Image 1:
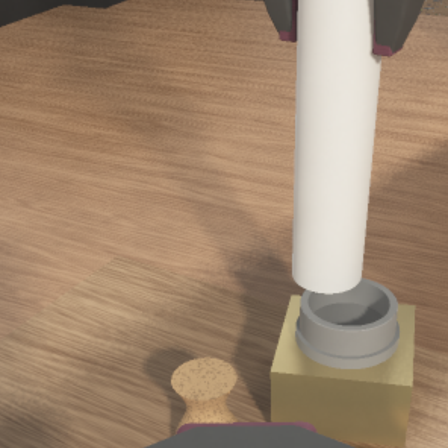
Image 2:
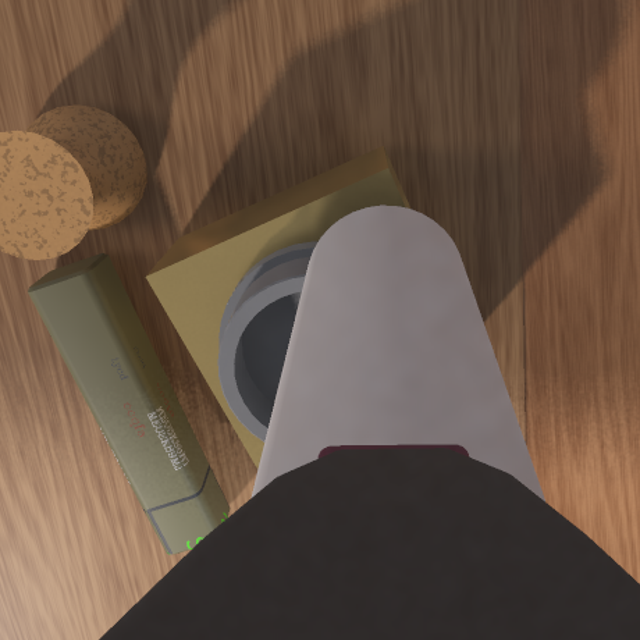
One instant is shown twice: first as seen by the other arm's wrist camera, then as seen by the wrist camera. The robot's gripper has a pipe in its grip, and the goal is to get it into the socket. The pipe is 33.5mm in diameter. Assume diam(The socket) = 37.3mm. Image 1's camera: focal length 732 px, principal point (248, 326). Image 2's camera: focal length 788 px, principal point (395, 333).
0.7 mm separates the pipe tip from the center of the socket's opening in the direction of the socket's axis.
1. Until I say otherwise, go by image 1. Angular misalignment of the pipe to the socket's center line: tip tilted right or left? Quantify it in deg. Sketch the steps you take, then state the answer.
Tip at (326, 273)
50 mm back along its center line: (332, 178)
If it were straight, that would be at (330, 177)
The difference has a component of 1.9 px right
At about 2.27 px/mm, that's 1.9 / 2.27 = 0.8 mm
Its back end leans asin(0.8 / 50) = 1° that way, so its tip points left
Answer: 1 deg left

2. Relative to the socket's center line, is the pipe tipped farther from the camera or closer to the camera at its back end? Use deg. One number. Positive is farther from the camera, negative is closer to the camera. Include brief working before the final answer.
If it were straight, the pipe would be seen about 58° from end-on
It's seen about 57° from end-on
Its back end leans 58 - 57 = 1° closer to the camera, so its tip points farther from the camera
Answer: -1

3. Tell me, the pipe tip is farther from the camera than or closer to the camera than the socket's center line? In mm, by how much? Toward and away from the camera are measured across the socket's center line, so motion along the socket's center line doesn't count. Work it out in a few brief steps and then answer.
Image 1: tip at (326, 273), socket at (348, 302)
Image 2: tip at (385, 283), socket at (319, 370)
Let g be the gap along the axis, d the offset away from image 1's camera, and s the offset to the right in image 1
s ≈ -11.0 mm
In image 1 it looks 13.1 mm out along the axis: 0.83 g + 0.56 d + 0.01 s = 13.1
In image 2 it looks 11.9 mm across the axis (right is positive): 0.81 d + 0.59 s = 11.9
Solving: g = 0.6 mm, d = 22.7 mm
Answer: 22.7 mm farther

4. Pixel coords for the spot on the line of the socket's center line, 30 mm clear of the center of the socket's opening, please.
(352, 244)

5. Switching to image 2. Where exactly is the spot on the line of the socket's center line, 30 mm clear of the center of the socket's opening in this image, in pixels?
(311, 435)

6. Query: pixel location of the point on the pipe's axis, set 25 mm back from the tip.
(388, 327)

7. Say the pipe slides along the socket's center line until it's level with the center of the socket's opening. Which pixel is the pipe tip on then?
(385, 282)

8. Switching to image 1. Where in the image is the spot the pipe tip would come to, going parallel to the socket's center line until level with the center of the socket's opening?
(326, 274)

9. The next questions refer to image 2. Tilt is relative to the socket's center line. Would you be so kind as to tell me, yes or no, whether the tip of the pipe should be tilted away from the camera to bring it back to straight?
Yes

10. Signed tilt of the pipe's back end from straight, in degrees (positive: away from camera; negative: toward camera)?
+2°

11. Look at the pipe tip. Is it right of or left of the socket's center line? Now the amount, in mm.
14.0 mm right
